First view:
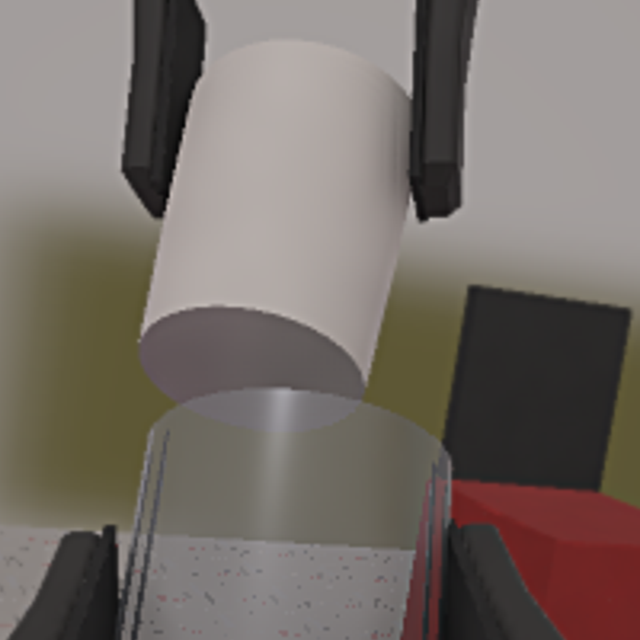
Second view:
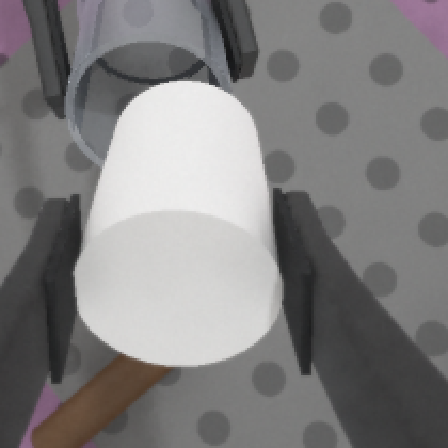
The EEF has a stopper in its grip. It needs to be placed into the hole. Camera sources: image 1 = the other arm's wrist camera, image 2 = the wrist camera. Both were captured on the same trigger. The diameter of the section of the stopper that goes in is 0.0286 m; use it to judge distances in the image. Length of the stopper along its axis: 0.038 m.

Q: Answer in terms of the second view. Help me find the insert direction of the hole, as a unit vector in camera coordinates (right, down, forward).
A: [-0.02, -0.44, 0.90]
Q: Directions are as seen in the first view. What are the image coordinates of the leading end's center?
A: [250, 373]
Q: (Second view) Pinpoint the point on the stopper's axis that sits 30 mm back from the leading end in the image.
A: [179, 255]
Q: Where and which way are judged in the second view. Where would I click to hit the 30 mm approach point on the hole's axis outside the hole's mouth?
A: [146, 200]
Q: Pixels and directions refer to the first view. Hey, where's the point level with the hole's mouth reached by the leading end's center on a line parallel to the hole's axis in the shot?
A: [238, 462]
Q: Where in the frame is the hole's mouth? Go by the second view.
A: [149, 110]
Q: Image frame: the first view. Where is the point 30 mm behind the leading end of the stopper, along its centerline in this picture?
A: [295, 173]
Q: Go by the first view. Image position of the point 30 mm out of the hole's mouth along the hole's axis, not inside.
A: [323, 233]
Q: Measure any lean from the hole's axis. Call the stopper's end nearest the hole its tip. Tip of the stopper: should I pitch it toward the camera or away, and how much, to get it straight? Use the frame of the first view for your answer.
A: Away, 3°
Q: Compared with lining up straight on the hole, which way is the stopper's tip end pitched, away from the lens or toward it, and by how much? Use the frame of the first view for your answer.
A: Toward the lens, 3°
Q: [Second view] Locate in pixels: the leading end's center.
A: [186, 142]
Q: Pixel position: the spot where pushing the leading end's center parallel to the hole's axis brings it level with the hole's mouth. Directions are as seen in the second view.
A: [184, 112]
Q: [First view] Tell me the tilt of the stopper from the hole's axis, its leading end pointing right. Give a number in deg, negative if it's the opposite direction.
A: -4
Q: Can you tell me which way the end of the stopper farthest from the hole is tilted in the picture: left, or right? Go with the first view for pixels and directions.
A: Right
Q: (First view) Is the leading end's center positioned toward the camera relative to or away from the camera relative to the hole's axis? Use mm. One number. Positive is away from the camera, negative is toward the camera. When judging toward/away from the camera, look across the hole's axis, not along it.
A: 2.2
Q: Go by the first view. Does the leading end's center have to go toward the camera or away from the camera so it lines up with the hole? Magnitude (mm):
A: toward, 2.2 mm
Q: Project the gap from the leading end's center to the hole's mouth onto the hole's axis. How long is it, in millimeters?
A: 11.2 mm
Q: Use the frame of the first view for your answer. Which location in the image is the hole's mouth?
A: [299, 461]
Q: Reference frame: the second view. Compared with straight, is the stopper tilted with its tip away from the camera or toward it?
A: It's tilted with its tip toward the camera.
